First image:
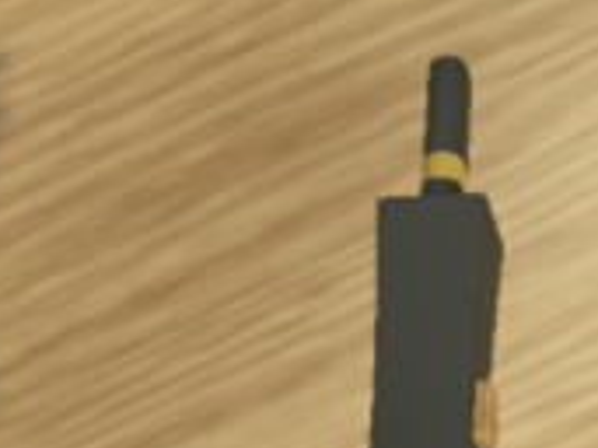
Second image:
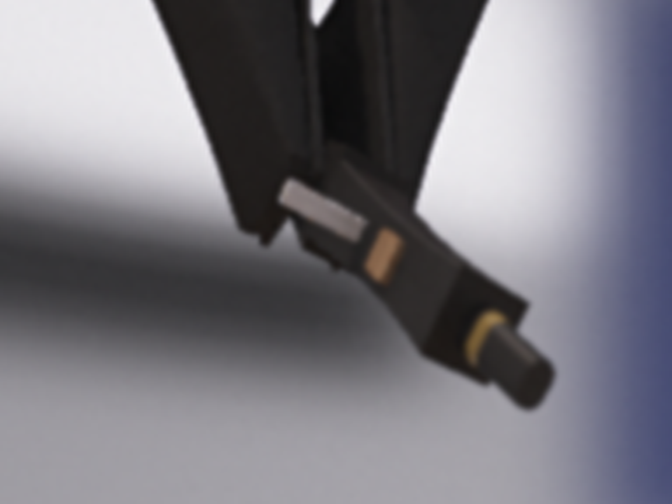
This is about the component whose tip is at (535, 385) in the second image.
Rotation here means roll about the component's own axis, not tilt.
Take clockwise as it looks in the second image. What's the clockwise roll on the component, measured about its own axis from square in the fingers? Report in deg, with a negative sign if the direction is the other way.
+7

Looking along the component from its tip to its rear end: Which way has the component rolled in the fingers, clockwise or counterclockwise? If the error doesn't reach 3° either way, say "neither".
Clockwise

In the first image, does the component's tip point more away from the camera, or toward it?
Away
